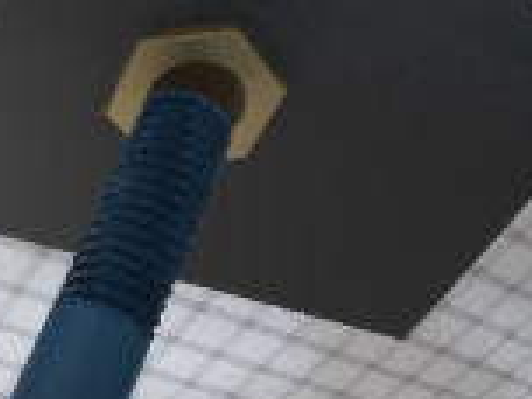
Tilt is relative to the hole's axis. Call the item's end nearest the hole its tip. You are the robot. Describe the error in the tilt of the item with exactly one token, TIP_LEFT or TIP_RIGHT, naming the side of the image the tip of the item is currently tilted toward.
TIP_RIGHT
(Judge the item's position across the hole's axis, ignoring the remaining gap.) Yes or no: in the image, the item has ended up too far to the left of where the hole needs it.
Yes
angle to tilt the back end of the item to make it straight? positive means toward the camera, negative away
+12°
